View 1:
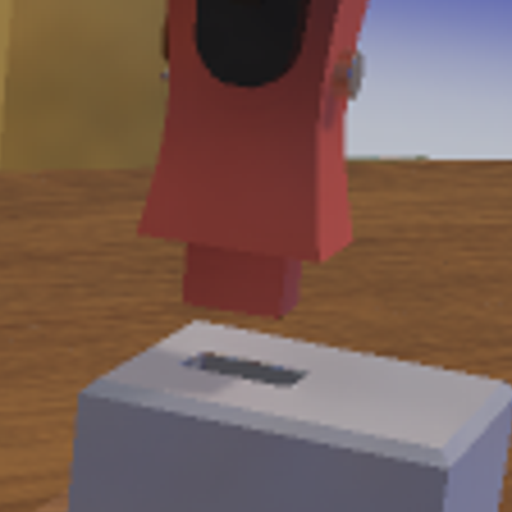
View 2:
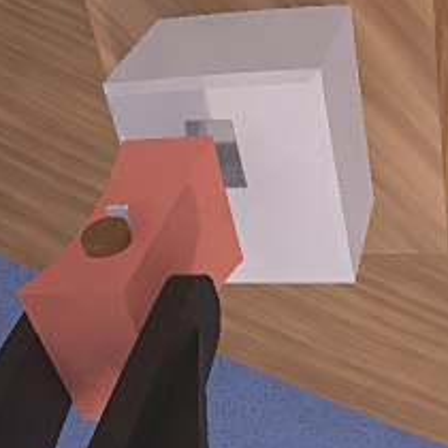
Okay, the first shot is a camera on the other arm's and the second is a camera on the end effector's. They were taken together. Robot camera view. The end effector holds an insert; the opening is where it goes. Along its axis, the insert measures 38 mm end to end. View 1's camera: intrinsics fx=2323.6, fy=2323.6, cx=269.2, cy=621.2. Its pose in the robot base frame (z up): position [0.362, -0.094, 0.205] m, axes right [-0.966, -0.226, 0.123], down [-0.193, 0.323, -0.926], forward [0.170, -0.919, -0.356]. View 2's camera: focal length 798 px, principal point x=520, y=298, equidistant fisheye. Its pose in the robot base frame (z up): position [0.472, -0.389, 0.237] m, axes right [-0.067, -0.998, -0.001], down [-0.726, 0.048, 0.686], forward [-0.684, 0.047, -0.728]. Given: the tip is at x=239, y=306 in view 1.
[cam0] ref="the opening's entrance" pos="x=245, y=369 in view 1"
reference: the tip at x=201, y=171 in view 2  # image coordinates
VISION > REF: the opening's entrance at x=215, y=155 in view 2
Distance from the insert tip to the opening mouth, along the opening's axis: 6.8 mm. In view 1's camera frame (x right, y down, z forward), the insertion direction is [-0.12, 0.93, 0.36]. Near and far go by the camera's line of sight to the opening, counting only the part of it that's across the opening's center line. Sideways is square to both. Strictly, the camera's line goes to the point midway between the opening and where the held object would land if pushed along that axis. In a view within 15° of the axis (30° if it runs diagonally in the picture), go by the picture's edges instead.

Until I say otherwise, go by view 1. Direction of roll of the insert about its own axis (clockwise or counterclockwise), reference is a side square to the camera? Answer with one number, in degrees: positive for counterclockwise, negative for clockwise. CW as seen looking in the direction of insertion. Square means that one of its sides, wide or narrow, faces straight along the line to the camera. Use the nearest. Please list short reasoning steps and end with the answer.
Across its tip, its midline runs from x=193, y=298 to x=286, y=313
Square to the camera, that would run from x=191, y=301 to x=288, y=310
So it's rolled about 17° clockwise
Answer: -17

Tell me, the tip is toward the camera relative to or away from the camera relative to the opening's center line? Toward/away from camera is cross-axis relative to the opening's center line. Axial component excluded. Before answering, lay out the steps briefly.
View 1: tip at x=239, y=306, opening at x=245, y=369
View 2: tip at x=201, y=171, opening at x=215, y=155
Let g be the gap along the axis, d the offset away from view 1's camera, and s the offset to the right in view 1
s ≈ -1.5 mm
In view 1 it looks 6.7 mm out along the axis: 0.97 g + 0.25 d = 6.7
In view 2 it looks 3.0 mm out along the axis: 0.62 g - 0.62 d + 0.47 s = 3.0
Solving: g = 6.7 mm, d = 0.7 mm
Answer: Away

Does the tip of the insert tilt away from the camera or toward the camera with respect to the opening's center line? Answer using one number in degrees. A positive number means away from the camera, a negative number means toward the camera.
0

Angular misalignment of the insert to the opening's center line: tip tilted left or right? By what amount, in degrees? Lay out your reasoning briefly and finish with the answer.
Tip at x=239, y=306
20 mm back along its center line: x=256, y=122
If it were straight, that would be at x=262, y=123
The difference has a component of 5.4 px left
At about 9.39 px/mm, that's 5.4 / 9.39 = 0.6 mm
Its rear end leans asin(0.6 / 20) = 2° that way, so its tip points right
Answer: Right, 2°

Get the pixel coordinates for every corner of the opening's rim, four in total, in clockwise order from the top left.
x=181, y=365, x=204, y=351, x=308, y=372, x=288, y=387

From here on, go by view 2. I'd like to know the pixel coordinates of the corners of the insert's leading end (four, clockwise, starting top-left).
x=173, y=141, x=213, y=139, x=228, y=201, x=190, y=202

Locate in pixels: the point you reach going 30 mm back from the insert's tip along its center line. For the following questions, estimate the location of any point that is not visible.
x=124, y=312

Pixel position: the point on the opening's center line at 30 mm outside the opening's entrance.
x=148, y=289

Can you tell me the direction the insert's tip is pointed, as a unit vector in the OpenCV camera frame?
[0.01, -0.67, 0.75]

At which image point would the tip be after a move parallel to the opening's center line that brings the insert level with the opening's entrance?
x=215, y=146

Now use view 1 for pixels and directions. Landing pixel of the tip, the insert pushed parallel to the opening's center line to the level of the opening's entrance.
x=232, y=365
